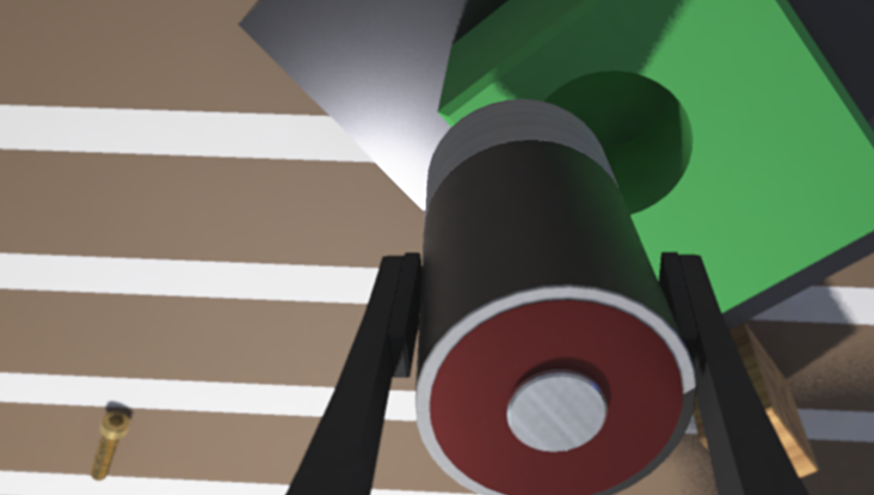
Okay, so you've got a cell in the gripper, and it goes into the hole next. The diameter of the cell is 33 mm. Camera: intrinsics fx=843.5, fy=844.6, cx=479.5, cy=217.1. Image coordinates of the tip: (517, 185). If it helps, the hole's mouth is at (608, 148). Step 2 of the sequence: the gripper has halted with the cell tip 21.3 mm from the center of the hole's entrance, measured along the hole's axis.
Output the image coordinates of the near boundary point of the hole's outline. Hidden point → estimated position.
(605, 71)
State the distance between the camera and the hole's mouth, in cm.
17.4 cm
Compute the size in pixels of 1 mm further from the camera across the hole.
4.3
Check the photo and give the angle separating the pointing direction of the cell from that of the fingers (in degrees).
7.3 degrees
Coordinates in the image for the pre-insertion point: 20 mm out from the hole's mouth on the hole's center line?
(616, 200)
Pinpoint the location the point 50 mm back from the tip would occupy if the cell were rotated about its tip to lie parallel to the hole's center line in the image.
(512, 379)
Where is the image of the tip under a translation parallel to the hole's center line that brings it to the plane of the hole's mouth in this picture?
(518, 131)
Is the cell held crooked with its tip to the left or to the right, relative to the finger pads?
Left
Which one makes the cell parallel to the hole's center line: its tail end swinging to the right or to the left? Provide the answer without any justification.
Left
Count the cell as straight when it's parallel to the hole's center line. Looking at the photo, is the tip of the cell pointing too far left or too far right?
It's pointing too far left.
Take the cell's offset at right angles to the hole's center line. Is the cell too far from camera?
No
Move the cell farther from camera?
Yes
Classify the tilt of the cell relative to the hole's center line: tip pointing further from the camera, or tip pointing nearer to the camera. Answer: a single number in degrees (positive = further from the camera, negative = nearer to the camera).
4.9
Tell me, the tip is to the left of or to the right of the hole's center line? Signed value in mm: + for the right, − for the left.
-17.7
